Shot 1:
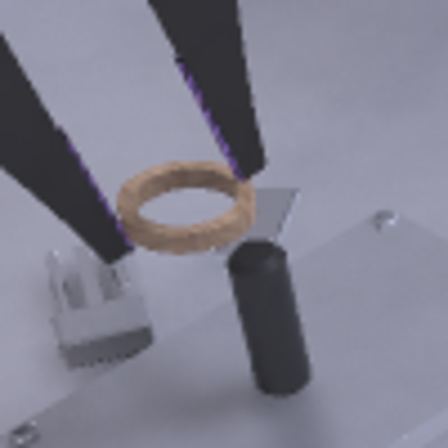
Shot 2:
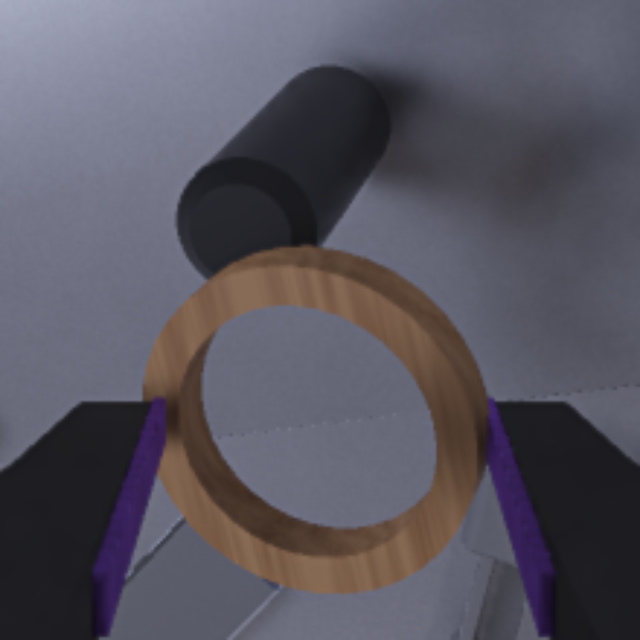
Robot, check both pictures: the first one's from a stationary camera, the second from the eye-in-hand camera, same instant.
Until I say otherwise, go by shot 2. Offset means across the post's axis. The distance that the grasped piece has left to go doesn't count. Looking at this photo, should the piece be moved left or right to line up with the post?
It should be moved left.
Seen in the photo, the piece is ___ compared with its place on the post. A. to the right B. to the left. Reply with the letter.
A
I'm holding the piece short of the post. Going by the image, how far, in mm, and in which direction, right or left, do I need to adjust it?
9.4 mm, left
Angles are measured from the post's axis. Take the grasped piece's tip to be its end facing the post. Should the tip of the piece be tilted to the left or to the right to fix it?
The tip should be tilted to the left.
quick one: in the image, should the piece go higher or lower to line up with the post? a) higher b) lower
a
